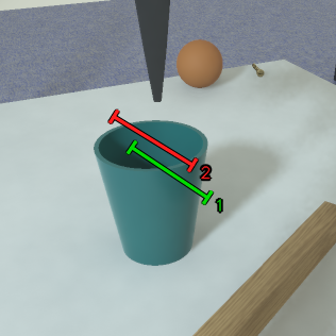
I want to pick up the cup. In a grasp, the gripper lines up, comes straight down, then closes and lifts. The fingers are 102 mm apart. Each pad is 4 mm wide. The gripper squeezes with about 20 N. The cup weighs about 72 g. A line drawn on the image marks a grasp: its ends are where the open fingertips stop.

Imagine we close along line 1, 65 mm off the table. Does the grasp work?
Yes
